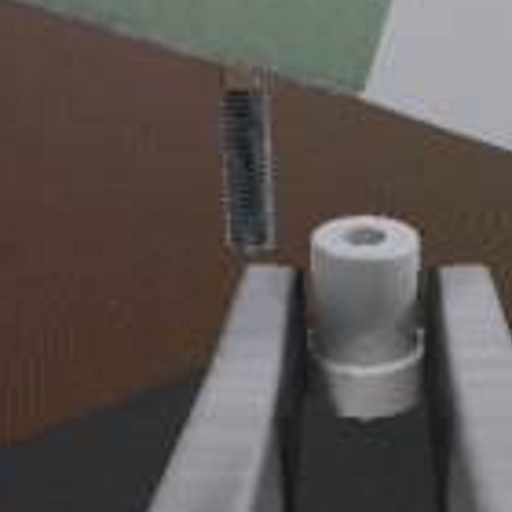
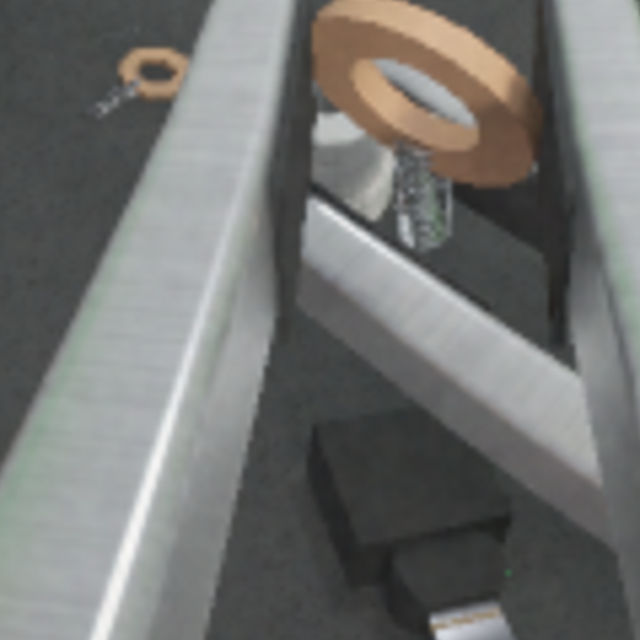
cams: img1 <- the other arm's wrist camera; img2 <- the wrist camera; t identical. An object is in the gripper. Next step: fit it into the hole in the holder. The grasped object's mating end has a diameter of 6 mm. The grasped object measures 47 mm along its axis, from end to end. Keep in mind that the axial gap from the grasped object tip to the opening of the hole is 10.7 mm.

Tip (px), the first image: (251, 242)
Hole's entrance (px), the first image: (364, 236)
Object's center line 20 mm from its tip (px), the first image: (244, 90)
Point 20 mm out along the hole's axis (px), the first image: (363, 112)
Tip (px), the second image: (422, 229)
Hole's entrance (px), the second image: (327, 95)
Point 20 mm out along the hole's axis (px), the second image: (327, 18)
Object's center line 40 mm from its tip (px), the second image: (424, 63)
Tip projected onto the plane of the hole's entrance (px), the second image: (419, 262)
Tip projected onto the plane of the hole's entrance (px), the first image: (254, 315)
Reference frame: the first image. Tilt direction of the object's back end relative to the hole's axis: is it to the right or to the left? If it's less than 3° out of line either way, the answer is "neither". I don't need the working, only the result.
neither
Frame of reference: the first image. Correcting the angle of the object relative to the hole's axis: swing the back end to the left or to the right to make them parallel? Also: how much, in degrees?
Right, 1°
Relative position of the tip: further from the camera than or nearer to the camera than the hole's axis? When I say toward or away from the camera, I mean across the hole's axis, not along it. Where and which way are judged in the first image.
Nearer
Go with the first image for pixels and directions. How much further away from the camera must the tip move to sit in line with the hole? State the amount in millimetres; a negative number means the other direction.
23.7
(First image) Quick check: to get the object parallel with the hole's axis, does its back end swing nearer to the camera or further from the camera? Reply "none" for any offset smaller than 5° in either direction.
none
